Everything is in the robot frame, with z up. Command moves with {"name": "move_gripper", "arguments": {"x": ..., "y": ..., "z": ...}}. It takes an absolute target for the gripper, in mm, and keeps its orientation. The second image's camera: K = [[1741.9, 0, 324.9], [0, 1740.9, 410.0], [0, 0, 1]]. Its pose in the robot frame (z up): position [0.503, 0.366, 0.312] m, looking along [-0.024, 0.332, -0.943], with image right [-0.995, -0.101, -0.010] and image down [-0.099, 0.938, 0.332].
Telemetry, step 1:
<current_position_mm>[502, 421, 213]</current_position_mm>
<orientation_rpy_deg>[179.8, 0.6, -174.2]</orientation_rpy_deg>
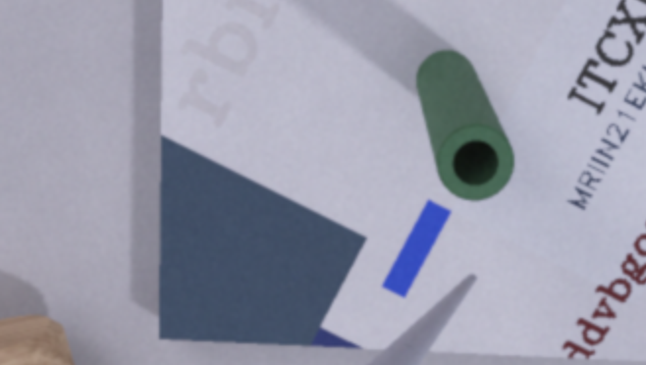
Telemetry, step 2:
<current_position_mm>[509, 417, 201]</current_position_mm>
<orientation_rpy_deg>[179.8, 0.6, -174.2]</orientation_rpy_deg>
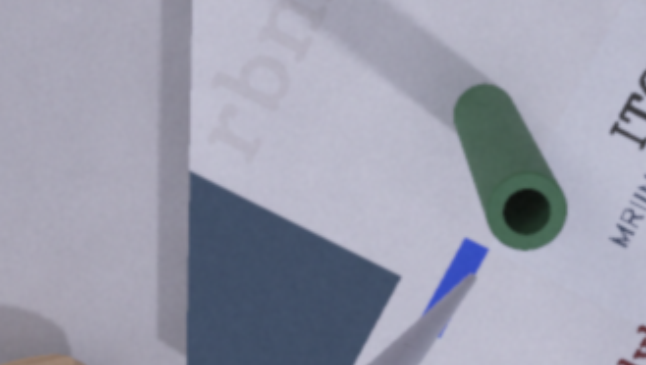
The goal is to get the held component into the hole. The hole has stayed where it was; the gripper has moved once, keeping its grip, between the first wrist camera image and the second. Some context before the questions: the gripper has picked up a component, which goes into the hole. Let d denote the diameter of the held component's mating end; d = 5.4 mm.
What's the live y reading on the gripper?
417 mm

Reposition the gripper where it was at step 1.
{"name": "move_gripper", "arguments": {"x": 502, "y": 421, "z": 213}}

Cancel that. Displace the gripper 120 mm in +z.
{"name": "move_gripper", "arguments": {"x": 509, "y": 417, "z": 321}}

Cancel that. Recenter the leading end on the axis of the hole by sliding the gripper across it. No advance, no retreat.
{"name": "move_gripper", "arguments": {"x": 499, "y": 417, "z": 201}}
